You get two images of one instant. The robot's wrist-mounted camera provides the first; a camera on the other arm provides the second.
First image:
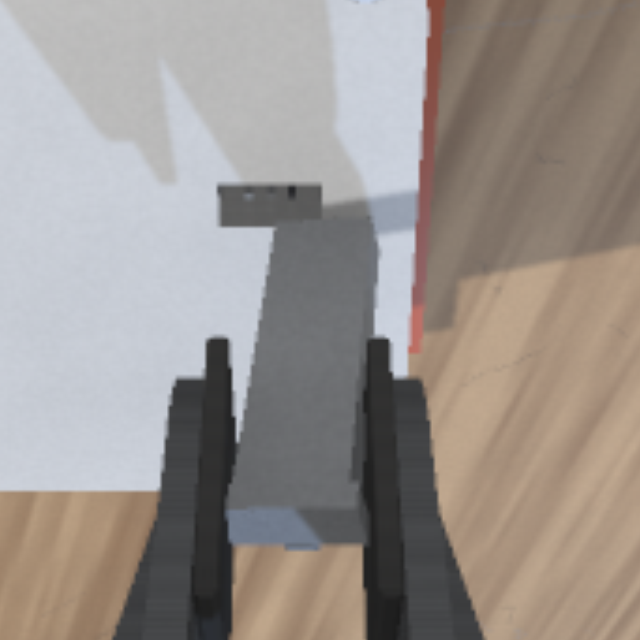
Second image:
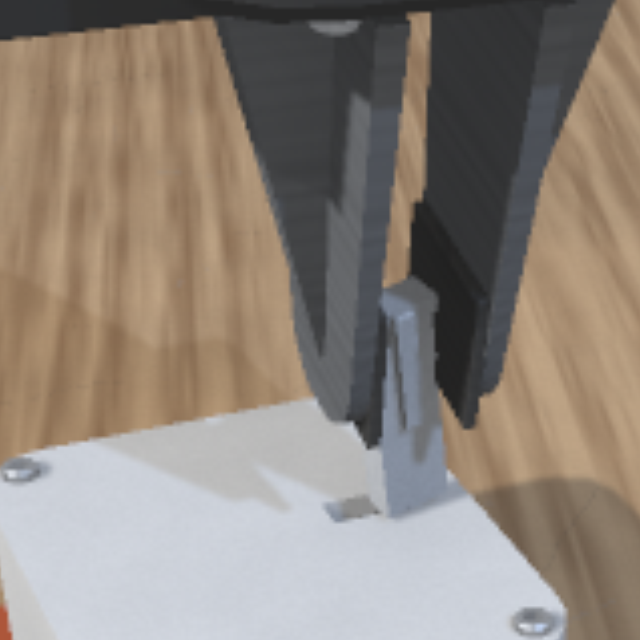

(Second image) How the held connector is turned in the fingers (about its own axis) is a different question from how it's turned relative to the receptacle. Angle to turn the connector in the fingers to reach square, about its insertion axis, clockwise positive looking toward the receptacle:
+11.3°
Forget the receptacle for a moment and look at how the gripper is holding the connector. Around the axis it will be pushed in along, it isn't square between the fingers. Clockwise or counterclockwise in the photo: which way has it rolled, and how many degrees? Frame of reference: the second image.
counterclockwise, 11.3 degrees
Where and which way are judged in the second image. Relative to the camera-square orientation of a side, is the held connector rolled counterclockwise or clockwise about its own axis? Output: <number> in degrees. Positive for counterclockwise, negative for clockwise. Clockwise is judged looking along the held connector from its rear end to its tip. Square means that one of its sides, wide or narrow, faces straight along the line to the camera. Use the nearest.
29.8
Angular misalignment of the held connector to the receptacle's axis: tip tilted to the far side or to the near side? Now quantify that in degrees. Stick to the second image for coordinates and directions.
Far side, 9.1°
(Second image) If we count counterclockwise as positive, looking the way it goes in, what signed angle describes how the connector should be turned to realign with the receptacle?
-10.9°
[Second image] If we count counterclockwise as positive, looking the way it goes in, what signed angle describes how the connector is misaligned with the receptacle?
10.9°
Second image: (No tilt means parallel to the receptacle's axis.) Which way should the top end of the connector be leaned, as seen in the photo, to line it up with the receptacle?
Right
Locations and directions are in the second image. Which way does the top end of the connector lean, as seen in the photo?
Left
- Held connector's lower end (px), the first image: (327, 233)
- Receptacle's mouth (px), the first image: (270, 205)
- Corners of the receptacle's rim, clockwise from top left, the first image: (217, 183), (322, 183), (321, 226), (219, 226)
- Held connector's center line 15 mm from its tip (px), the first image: (311, 368)
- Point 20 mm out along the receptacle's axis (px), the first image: (265, 367)
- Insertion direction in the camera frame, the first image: [0.00, -0.49, 0.87]
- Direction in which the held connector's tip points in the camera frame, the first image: [0.11, -0.60, 0.79]
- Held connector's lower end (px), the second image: (409, 497)
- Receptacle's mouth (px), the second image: (363, 506)
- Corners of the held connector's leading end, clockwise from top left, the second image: (369, 502), (428, 475), (448, 492), (389, 520)
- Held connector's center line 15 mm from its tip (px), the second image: (398, 401)
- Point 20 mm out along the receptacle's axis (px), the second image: (355, 361)
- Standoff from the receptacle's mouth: 1.2 mm
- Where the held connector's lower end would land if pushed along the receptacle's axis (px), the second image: (409, 506)
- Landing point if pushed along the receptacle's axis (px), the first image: (327, 225)
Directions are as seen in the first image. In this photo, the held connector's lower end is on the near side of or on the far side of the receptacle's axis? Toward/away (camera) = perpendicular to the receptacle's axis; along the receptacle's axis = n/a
Far side
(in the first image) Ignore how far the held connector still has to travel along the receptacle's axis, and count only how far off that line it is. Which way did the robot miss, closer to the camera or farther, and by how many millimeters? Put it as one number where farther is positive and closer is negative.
+2.3 mm
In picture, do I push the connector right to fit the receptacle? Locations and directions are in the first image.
No
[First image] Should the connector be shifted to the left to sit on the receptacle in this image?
Yes
